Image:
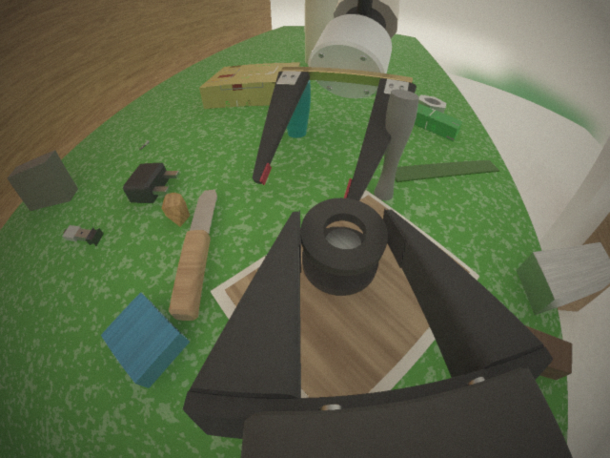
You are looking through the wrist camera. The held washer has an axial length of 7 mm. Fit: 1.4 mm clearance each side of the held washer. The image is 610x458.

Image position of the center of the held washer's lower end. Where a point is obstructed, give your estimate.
(343, 237)
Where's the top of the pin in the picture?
(343, 242)
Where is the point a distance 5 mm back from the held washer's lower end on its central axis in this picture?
(344, 232)
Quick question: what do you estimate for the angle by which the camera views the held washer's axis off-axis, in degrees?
35 degrees
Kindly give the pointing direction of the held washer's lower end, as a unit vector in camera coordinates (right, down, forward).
[0.01, 0.59, 0.81]
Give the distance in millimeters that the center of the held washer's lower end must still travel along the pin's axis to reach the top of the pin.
4 mm
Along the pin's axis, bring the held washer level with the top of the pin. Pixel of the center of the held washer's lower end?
(342, 242)
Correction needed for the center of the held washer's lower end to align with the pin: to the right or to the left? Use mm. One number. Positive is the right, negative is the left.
0
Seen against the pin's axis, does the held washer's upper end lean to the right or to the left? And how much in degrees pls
right, 1 degree
